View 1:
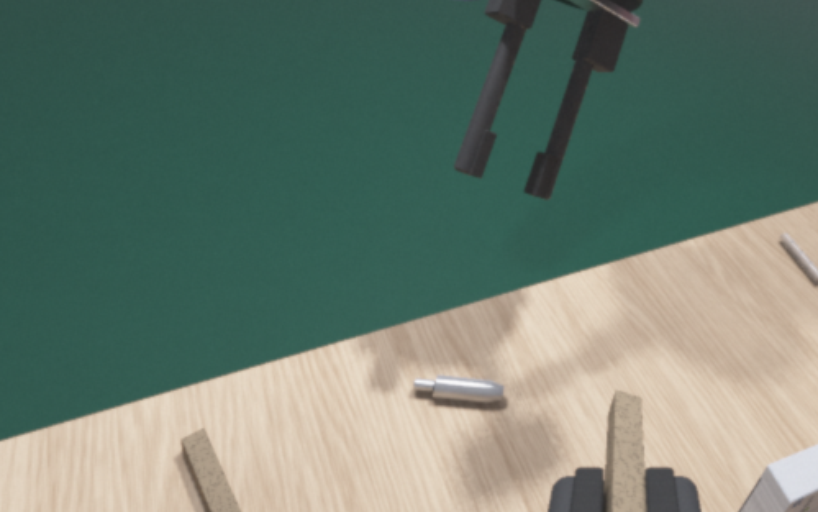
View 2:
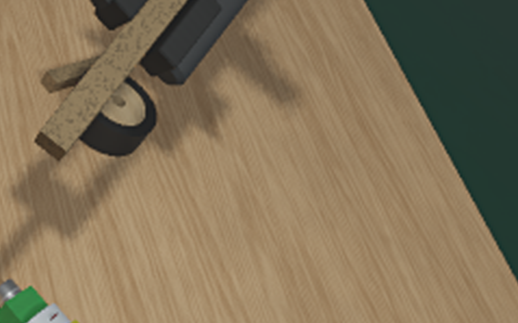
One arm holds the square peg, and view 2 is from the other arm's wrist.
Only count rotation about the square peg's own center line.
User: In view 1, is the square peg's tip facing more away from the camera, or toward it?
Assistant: away
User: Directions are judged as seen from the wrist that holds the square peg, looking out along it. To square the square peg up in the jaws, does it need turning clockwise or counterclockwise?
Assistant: counterclockwise
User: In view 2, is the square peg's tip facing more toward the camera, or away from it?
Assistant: toward
